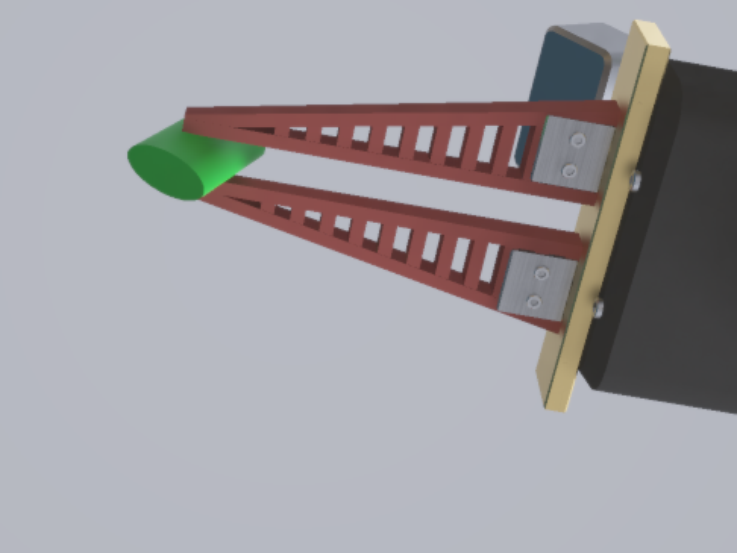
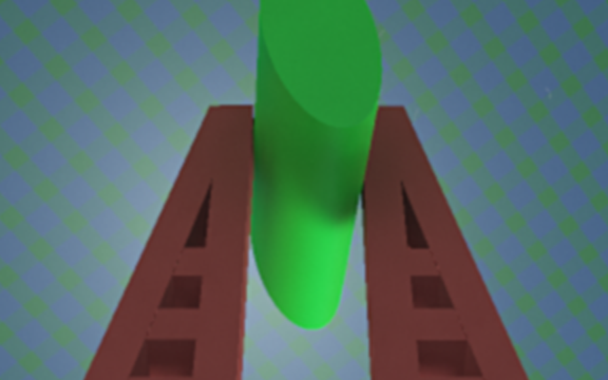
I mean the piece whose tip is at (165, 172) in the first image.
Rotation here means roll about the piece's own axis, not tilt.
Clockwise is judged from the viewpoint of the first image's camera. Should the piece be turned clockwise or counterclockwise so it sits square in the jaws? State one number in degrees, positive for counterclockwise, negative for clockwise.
12.9
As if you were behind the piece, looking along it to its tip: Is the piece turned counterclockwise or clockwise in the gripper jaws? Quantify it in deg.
counterclockwise, 12.9°
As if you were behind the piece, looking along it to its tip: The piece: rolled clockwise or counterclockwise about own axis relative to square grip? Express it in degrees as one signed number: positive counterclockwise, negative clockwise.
12.9
